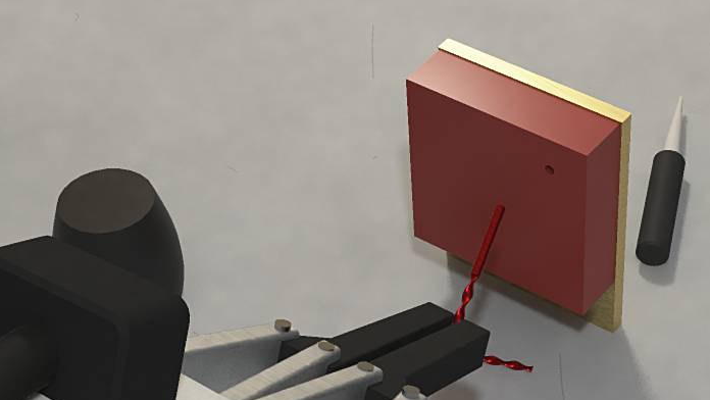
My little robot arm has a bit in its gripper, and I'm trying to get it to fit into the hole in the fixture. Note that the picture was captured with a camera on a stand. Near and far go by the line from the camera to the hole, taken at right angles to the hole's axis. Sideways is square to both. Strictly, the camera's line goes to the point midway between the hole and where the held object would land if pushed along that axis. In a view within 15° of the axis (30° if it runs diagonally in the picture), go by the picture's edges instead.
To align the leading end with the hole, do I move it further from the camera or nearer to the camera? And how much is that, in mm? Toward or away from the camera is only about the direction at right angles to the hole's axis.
4.5 mm further

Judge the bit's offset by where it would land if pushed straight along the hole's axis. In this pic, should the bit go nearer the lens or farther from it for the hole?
Farther
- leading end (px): (501, 207)
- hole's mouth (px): (549, 169)
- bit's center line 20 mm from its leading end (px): (479, 263)
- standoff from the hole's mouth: 27.2 mm
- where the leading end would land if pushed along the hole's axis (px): (551, 158)
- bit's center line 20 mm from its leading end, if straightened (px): (462, 244)
